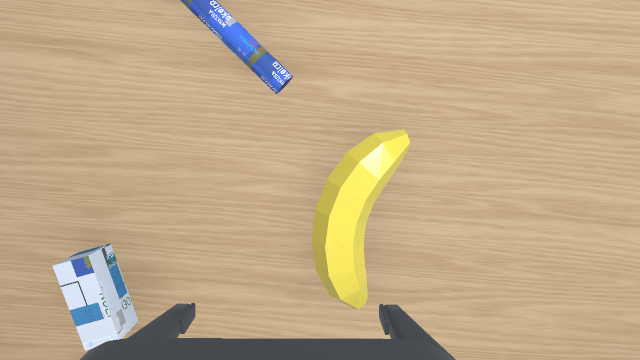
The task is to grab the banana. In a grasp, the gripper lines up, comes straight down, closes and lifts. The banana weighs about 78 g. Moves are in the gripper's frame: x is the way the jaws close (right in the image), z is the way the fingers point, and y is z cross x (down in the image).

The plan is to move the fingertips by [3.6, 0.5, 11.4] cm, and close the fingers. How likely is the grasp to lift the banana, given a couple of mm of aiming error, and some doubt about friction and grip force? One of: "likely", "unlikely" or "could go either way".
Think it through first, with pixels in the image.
Open fingertips: [296, 242] and [404, 243]
Their height above the table: 0.9 cm
Way in: clear.
The fingers overlap it by 2.1 cm from their tips.
Width at the pads: 3.6 cm
Once gripped, the pads press on it about 10° from head-on.
Weight: about 78 g
Center of mass: [351, 217], 2.1 cm horizontally from the middle of where it's gripped
The pads can hold that.
Answer: likely
